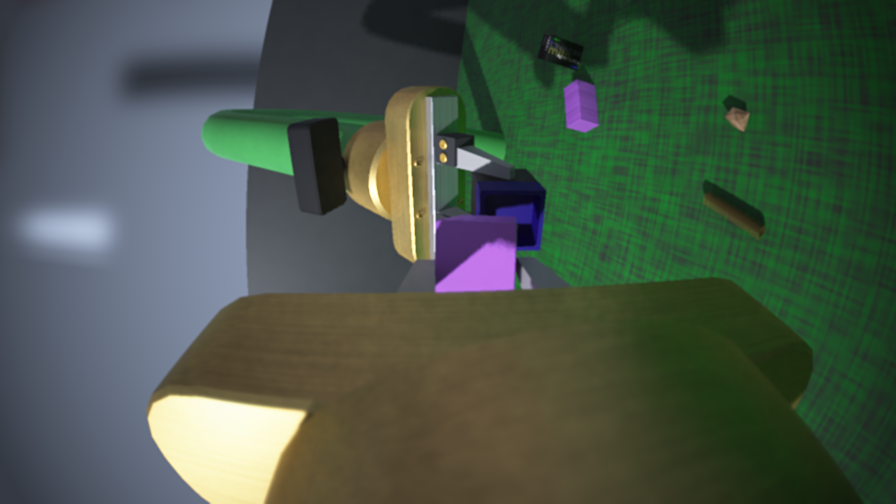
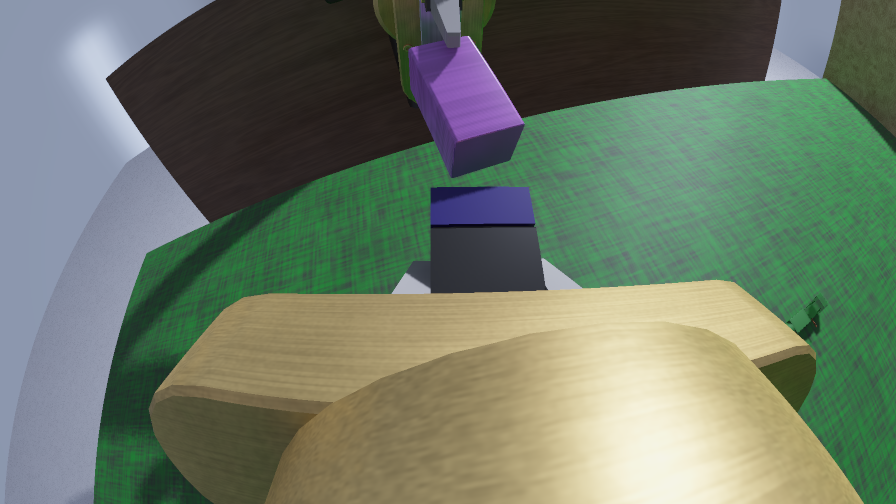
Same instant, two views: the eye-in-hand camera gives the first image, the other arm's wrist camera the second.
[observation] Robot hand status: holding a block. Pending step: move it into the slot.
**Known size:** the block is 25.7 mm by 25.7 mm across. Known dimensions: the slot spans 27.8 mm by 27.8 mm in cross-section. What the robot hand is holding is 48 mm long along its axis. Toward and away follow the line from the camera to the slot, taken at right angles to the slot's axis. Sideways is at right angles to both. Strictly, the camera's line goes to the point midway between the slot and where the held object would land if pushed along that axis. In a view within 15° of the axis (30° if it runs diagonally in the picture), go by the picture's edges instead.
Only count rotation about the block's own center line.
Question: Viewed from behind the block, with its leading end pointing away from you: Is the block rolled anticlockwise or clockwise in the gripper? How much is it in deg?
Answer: clockwise, 2°
